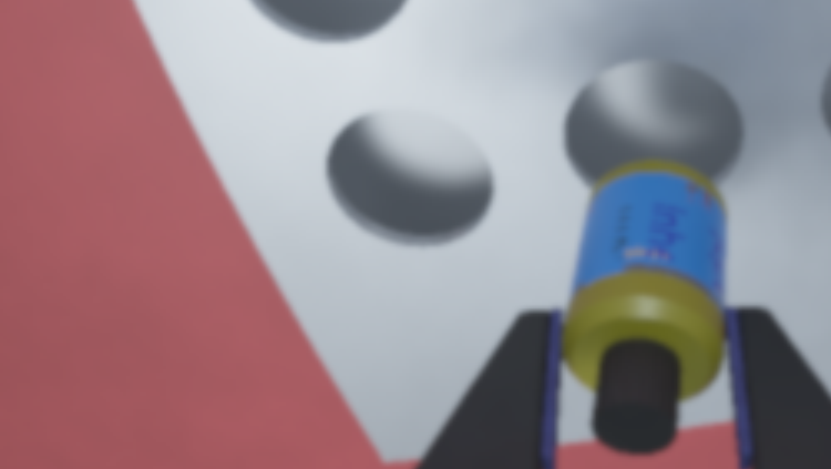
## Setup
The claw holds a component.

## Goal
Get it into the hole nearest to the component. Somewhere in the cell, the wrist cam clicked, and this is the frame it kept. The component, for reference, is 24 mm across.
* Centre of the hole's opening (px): (653, 138)
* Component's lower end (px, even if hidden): (657, 209)
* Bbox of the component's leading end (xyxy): [599, 162, 716, 253]
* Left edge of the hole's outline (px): (562, 141)
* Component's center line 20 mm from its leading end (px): (648, 290)
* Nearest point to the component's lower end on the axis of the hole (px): (654, 178)
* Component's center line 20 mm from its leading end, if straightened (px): (660, 290)
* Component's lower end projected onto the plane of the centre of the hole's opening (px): (656, 169)
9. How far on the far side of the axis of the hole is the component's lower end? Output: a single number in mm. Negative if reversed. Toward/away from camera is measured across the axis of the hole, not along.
6.8
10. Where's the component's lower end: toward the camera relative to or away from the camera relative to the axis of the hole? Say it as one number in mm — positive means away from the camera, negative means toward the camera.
6.8
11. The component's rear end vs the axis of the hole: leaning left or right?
Left
